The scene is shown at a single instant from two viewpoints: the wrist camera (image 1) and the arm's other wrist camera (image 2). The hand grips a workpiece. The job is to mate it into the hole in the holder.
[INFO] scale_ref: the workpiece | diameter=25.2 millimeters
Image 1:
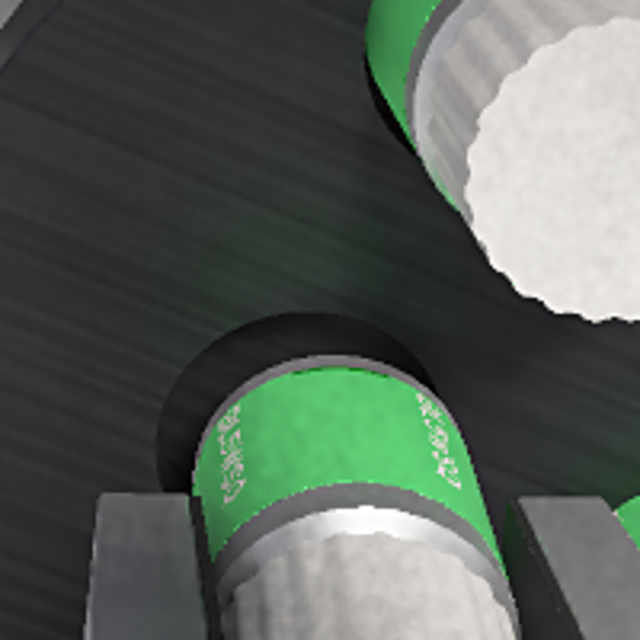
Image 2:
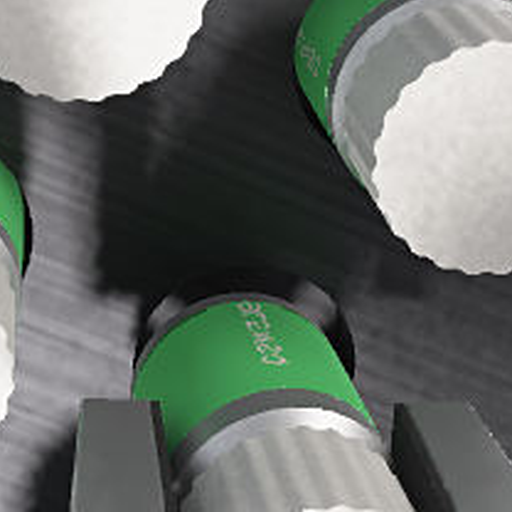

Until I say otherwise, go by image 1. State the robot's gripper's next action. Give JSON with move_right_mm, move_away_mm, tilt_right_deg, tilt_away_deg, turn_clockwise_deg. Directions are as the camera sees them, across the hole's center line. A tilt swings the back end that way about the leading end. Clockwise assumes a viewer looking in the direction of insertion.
{"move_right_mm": -2.0, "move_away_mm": -1.0, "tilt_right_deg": 4, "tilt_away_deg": 1, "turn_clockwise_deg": 0}

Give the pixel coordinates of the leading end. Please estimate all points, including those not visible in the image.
[328, 466]

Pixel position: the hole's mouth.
[300, 444]

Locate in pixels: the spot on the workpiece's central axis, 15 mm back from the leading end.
[346, 569]

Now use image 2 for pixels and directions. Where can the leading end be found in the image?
[230, 379]

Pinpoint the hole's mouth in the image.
[244, 368]

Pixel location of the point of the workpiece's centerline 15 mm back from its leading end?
[261, 457]

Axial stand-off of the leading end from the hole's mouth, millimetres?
3.0 mm

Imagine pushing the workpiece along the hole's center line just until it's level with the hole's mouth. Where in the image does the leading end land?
[226, 365]

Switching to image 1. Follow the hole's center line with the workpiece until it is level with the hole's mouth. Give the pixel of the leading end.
[323, 448]

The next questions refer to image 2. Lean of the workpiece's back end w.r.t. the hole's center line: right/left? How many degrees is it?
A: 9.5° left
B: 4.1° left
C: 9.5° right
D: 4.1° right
D

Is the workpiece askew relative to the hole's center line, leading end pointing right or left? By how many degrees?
4.1° left

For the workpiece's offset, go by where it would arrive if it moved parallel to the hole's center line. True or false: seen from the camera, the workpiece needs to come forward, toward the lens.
False

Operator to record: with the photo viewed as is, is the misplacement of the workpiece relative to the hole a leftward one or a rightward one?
Leftward

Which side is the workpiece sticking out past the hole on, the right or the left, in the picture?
left
